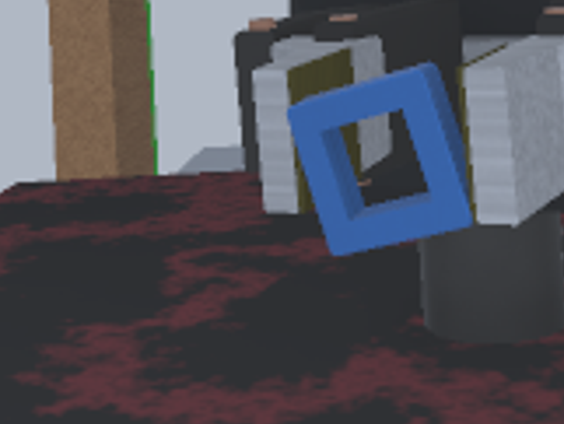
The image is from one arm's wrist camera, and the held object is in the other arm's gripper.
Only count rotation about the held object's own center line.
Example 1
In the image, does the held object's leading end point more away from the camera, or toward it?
Toward
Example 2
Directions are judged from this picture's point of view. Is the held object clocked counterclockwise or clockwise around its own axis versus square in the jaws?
Counterclockwise
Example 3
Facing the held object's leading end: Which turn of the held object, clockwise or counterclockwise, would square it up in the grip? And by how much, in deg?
Clockwise, 14°
